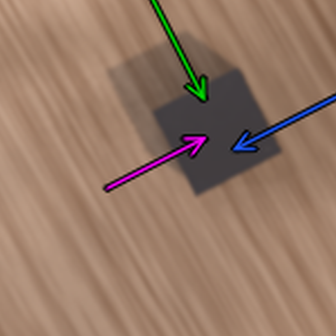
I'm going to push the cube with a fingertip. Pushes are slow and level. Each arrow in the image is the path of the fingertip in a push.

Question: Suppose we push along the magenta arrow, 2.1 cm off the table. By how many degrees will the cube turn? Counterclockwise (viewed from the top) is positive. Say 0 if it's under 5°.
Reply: 0

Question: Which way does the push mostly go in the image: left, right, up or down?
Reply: right

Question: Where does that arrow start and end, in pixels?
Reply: From [107, 188] to [204, 138]
